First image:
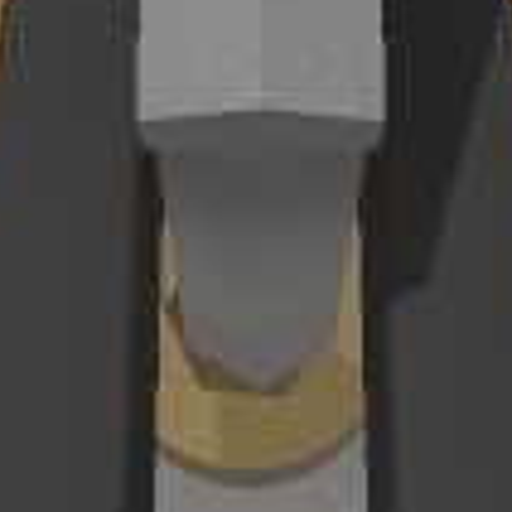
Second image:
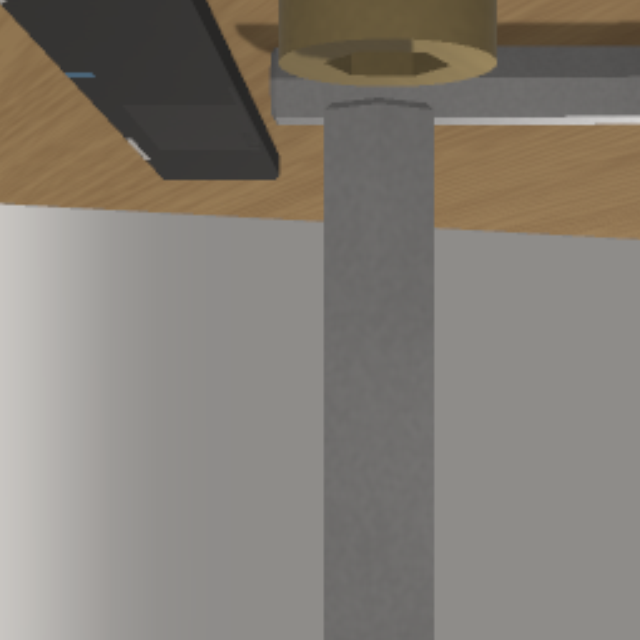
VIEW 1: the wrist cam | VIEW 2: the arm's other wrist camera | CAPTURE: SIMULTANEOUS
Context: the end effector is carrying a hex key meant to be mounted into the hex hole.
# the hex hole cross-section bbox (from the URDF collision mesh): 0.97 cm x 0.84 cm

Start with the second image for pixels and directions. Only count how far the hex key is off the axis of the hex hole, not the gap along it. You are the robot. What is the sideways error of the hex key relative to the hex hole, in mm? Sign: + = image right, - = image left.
-0.7 mm
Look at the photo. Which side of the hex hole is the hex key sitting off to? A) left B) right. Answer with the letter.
A
